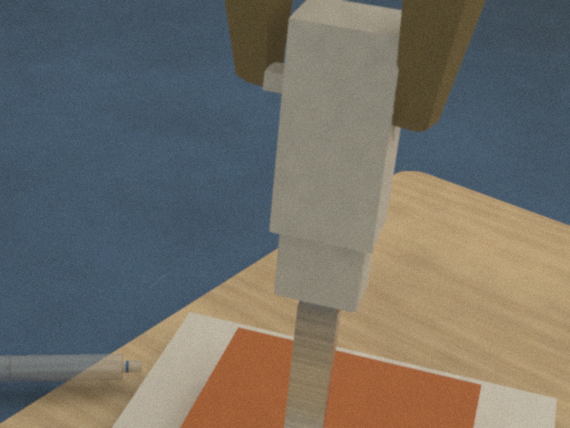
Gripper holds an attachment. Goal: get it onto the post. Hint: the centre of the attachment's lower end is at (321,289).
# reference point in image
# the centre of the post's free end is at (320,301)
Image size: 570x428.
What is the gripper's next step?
It's lined up and straight, so guide it straight on.
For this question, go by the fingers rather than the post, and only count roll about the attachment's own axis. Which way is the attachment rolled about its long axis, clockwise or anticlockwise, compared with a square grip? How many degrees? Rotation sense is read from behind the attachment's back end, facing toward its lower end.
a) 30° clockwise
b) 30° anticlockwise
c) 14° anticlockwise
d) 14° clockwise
c
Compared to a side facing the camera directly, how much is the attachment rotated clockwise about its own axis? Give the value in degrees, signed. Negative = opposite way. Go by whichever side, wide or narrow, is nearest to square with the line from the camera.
10
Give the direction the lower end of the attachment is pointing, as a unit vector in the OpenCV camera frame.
[-0.09, 0.88, 0.47]
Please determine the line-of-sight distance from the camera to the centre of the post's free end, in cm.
24.4 cm
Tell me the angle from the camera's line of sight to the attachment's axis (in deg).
58°
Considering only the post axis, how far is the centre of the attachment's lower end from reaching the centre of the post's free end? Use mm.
3 mm
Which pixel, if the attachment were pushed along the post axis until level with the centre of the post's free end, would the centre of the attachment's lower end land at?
(319,301)
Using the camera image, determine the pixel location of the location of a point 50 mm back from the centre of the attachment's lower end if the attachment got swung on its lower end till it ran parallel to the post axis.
(346,85)
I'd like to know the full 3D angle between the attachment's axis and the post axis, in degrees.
0°
